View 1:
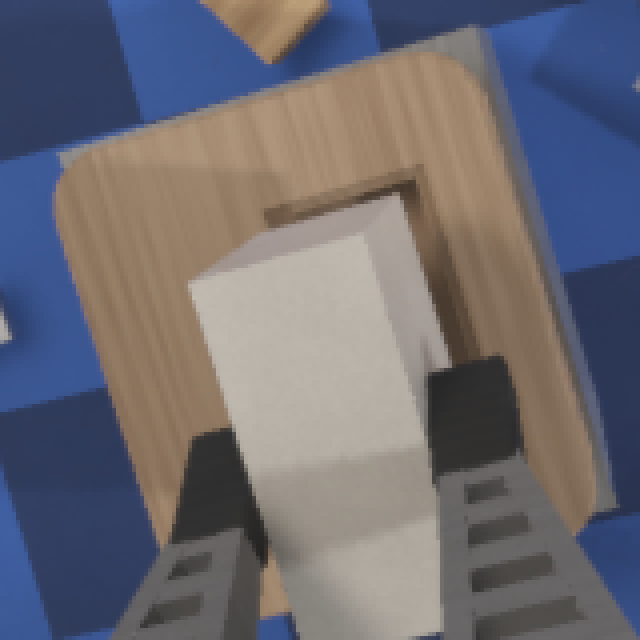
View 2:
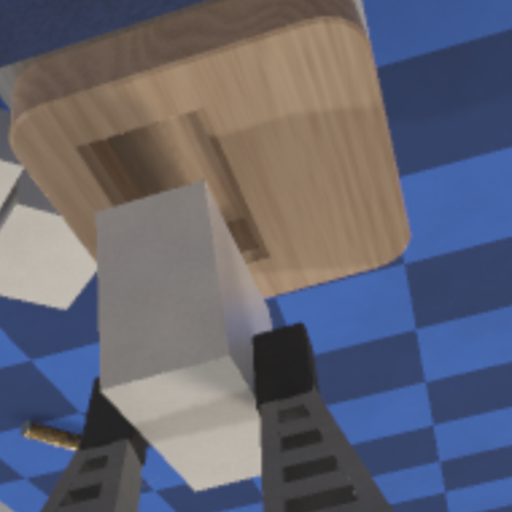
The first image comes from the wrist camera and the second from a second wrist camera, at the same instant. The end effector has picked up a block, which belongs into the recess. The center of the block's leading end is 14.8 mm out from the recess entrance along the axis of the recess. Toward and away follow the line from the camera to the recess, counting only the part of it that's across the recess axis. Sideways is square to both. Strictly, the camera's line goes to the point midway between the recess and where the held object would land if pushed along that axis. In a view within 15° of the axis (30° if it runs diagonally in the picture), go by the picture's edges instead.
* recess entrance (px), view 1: [390, 345]
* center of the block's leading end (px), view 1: [376, 367]
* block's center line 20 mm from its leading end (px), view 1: [355, 410]
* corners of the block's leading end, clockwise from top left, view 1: [259, 233], [399, 193], [492, 502], [354, 537]
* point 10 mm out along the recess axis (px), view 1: [382, 362]
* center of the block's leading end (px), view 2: [190, 265]
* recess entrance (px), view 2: [182, 207]
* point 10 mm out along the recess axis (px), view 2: [186, 244]
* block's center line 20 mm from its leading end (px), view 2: [200, 352]
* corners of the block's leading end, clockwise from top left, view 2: [96, 212], [204, 179], [268, 308], [179, 333]
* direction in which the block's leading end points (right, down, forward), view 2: [-0.13, -0.74, 0.66]
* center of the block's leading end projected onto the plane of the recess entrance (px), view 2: [183, 208]
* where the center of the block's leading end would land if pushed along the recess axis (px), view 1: [388, 342]
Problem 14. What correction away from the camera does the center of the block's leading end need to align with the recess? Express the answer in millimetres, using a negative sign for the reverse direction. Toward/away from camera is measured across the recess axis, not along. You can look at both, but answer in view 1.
+0.3
